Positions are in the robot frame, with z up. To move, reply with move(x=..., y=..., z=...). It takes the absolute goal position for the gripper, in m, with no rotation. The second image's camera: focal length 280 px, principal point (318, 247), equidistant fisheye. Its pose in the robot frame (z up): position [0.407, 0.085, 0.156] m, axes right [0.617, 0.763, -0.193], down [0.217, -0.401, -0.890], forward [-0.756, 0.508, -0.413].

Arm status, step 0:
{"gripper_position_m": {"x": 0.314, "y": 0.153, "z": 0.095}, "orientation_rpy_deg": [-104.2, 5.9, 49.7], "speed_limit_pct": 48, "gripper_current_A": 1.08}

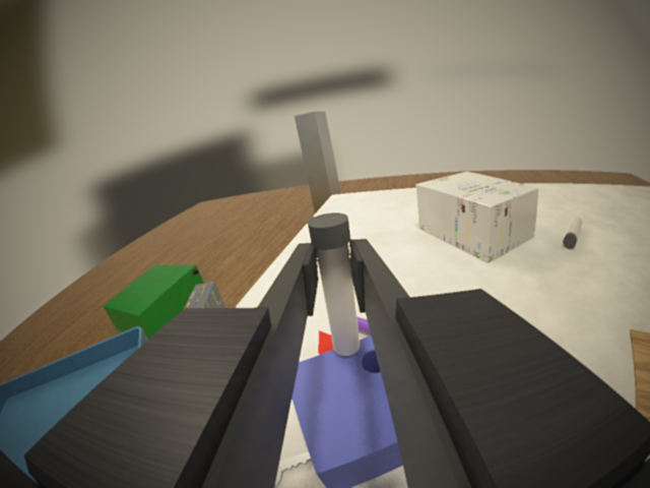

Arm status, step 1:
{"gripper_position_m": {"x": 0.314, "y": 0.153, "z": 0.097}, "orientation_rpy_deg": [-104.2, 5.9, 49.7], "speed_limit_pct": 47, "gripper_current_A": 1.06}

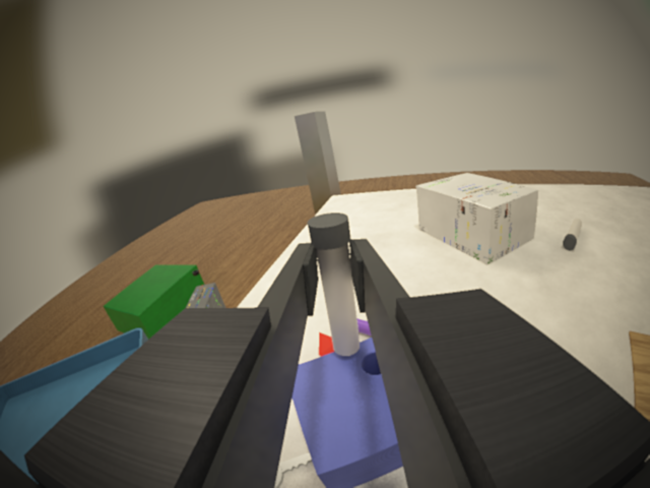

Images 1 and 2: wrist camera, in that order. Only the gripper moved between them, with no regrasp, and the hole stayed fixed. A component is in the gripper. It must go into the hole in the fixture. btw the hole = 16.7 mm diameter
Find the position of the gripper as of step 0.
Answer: {"x": 0.314, "y": 0.153, "z": 0.095}
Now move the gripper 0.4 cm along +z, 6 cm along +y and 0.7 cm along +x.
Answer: move(x=0.321, y=0.213, z=0.101)
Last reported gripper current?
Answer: 1.06 A
